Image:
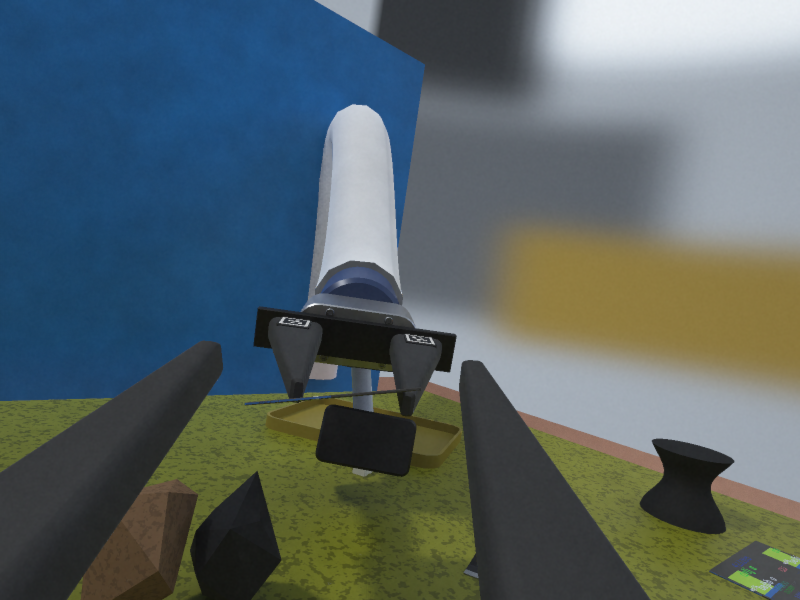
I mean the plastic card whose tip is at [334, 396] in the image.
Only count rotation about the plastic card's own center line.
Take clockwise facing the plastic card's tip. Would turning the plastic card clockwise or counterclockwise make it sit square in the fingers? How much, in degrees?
Clockwise, 12°
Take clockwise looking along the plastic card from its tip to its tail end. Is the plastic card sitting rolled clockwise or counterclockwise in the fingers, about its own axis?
Counterclockwise
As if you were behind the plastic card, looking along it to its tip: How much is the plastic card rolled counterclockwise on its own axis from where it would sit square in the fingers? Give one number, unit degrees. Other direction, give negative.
-12
